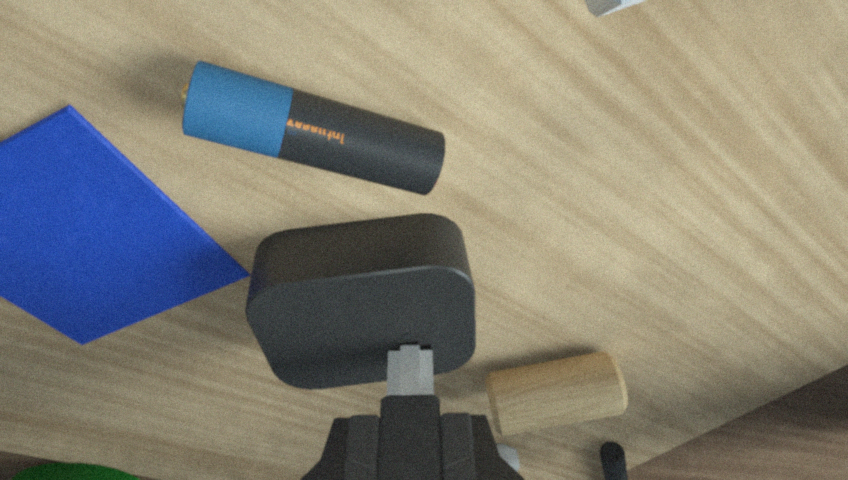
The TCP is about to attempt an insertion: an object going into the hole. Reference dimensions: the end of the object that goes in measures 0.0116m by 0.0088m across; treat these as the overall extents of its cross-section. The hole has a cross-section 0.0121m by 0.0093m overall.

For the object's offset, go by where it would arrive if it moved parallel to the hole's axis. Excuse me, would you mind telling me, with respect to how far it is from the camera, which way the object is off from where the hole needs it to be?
Too near the camera
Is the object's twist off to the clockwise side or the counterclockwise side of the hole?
clockwise
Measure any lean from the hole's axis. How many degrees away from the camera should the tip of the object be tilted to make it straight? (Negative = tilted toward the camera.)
-3°
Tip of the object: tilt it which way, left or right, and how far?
5° to the left
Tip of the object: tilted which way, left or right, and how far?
5° to the right
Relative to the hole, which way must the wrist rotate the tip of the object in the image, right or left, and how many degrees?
Left, 5 degrees
